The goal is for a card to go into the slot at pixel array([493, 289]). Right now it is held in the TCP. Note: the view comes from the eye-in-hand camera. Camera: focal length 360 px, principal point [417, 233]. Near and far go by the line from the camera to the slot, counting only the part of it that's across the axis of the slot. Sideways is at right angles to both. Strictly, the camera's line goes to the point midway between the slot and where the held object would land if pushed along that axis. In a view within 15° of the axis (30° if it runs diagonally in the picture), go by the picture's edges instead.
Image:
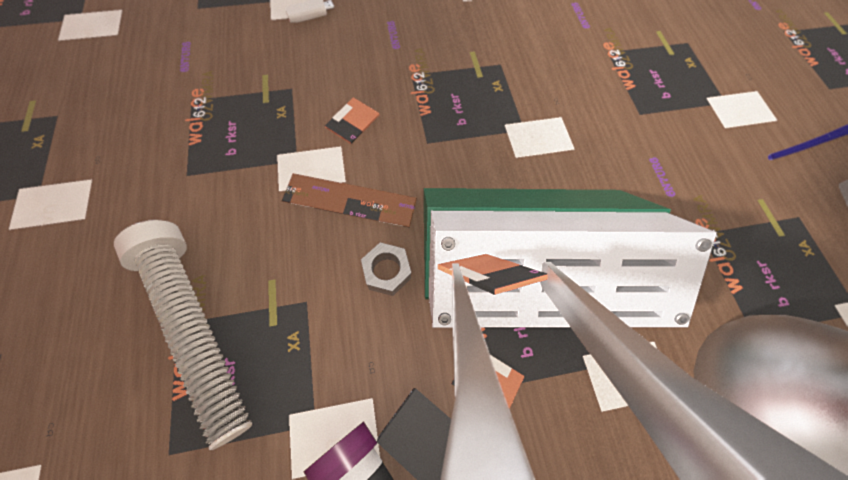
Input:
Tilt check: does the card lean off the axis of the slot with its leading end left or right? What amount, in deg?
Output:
Left, 29°
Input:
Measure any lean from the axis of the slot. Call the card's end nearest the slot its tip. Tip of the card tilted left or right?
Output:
Left
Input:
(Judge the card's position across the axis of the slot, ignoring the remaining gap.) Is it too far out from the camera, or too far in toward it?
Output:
Too far in toward the camera, 27.7 mm.
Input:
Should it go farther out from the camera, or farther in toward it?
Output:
Farther out from the camera, 27.7 mm.
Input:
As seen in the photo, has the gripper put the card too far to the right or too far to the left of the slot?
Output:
It has put it too far to the left.
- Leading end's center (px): [462, 260]
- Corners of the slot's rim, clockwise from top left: [467, 285], [521, 286], [520, 292], [466, 292]
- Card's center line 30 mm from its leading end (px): [518, 282]
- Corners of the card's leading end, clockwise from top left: [437, 263], [485, 253], [485, 258], [437, 269]
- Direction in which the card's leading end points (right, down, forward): [-0.50, -0.17, 0.85]
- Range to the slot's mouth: 17.3 cm
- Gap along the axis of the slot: 17.7 mm
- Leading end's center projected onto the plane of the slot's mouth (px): [456, 245]
